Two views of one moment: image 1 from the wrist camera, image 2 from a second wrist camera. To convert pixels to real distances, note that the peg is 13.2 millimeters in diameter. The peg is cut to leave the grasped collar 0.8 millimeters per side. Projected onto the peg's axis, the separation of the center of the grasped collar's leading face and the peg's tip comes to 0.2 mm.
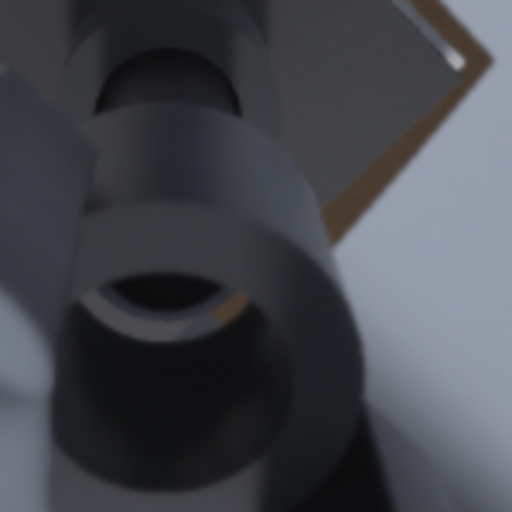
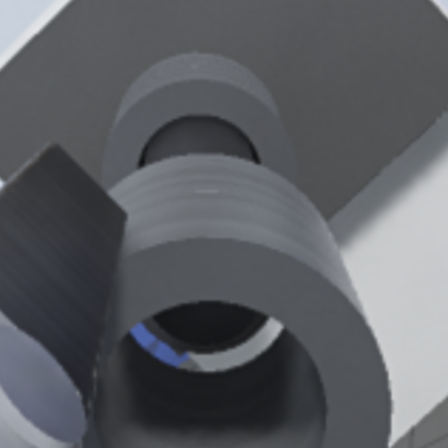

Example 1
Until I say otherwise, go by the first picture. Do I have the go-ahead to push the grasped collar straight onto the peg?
Yes. It's lined up and straight, so guide it straight on.
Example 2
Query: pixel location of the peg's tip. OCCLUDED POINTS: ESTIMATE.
(166, 250)
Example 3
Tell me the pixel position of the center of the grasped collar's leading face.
(165, 252)
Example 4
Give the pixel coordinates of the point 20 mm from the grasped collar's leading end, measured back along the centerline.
(163, 385)
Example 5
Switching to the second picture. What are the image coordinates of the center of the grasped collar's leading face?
(204, 287)
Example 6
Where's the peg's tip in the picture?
(203, 287)
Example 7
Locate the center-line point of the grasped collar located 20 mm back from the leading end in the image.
(209, 409)
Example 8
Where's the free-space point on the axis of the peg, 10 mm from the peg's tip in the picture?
(205, 339)
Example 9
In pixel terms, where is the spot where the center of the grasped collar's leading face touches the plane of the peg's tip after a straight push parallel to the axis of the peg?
(204, 286)
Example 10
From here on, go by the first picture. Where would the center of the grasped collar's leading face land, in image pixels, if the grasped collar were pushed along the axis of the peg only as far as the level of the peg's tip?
(165, 251)
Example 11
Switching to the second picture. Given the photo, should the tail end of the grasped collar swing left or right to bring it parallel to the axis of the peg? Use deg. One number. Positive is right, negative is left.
0
